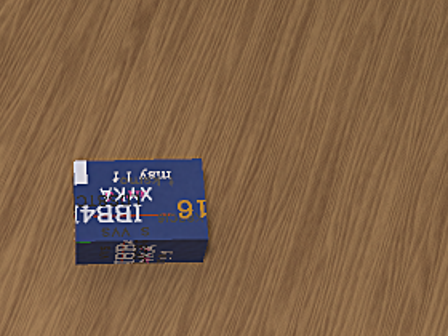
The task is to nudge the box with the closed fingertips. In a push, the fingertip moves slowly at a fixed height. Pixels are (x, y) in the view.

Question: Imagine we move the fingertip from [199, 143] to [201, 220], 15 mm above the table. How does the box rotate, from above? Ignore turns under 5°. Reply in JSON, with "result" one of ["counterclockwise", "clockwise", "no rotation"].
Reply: {"result": "clockwise"}
